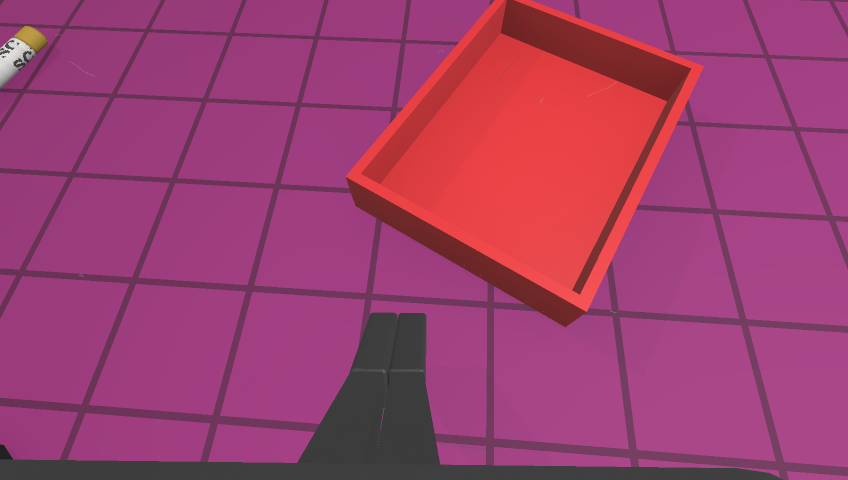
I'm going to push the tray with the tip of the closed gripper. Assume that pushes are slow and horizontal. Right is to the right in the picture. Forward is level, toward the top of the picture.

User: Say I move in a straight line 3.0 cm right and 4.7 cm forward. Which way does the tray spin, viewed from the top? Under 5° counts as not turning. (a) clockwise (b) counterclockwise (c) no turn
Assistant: c

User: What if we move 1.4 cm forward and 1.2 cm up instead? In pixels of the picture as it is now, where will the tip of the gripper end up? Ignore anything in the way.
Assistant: (396, 272)

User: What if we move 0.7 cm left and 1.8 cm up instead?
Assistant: (370, 313)

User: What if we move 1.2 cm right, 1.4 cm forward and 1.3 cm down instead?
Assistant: (433, 296)

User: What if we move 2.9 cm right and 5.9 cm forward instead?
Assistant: (478, 173)
